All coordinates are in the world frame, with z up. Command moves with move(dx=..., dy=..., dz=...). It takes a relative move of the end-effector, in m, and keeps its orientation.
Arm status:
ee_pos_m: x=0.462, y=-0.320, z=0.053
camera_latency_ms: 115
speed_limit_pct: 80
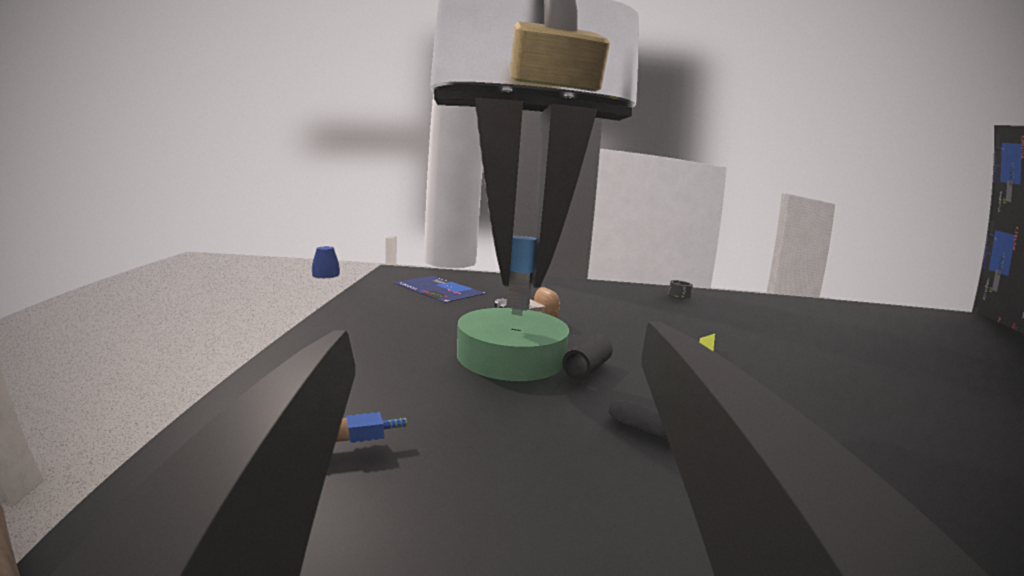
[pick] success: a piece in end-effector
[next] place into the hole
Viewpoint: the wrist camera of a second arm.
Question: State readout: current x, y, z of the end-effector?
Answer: x=0.462, y=-0.320, z=0.053
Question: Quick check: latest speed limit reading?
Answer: 80%
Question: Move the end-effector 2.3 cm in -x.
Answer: move(dx=-0.023, dy=0.000, dz=0.000)
